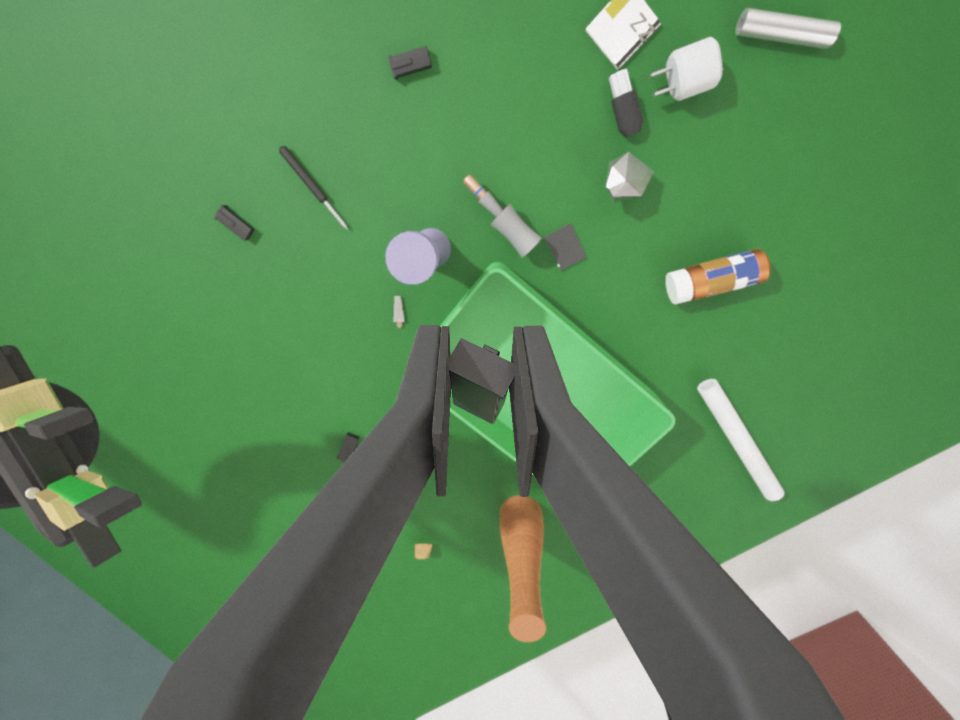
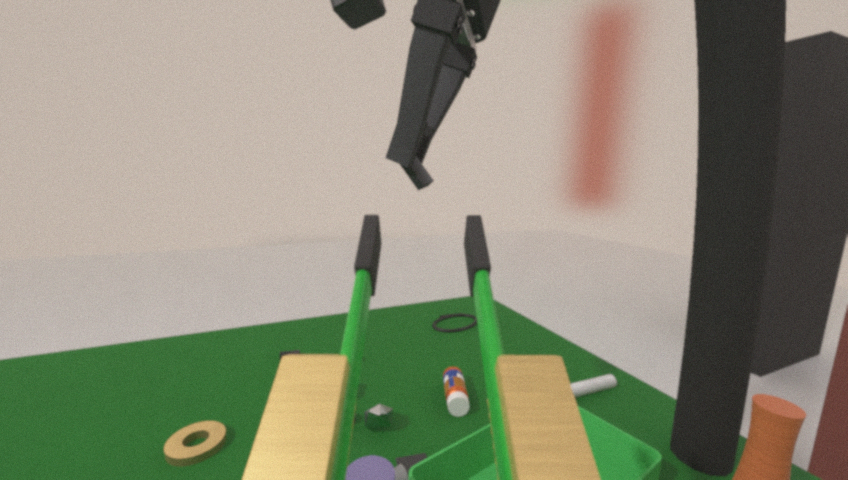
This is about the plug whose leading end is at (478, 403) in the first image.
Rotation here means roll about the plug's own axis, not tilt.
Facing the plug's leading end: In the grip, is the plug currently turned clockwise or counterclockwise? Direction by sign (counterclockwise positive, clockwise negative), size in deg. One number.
27.5
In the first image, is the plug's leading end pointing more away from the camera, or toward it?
away
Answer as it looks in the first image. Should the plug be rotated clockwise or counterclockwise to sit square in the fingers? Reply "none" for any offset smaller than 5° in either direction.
counterclockwise
